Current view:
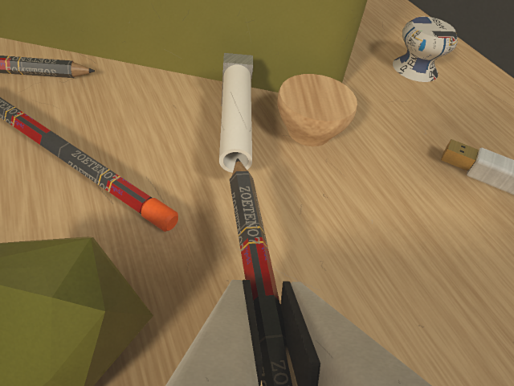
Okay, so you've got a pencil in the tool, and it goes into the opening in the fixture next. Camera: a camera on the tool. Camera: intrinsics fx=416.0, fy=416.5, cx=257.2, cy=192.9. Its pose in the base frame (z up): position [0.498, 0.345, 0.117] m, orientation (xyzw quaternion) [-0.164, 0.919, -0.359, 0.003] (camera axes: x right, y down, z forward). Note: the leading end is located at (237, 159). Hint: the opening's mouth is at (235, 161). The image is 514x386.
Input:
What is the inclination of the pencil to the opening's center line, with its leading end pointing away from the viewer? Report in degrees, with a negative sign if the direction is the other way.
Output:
2

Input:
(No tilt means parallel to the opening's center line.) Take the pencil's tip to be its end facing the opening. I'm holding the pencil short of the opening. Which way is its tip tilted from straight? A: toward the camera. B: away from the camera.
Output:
B

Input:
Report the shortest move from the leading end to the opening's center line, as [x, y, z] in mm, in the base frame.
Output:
[0.3, 0.1, -5.3]

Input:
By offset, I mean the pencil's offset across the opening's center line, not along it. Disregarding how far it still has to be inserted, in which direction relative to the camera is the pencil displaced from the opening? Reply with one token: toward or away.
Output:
toward

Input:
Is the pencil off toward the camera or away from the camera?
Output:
toward the camera

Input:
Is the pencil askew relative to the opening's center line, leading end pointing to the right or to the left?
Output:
left

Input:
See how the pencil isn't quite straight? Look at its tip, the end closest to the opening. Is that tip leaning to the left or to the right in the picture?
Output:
Left

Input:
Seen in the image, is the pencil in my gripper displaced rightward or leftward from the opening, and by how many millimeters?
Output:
Rightward, 0.6 mm

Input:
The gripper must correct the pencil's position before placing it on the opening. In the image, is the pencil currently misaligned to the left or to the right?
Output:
To the right

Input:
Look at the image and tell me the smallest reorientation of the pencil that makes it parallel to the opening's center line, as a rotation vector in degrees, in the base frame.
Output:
[-2, -1, -8]

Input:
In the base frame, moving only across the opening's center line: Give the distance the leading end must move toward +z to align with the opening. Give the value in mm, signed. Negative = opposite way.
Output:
-5.3
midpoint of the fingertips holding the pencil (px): (264, 298)
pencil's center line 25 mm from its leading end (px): (248, 216)
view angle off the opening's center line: 44°
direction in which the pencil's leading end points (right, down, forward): [-0.16, -0.73, 0.67]
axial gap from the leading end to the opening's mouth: 4.5 mm
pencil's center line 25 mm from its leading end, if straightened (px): (236, 218)
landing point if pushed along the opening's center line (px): (237, 150)
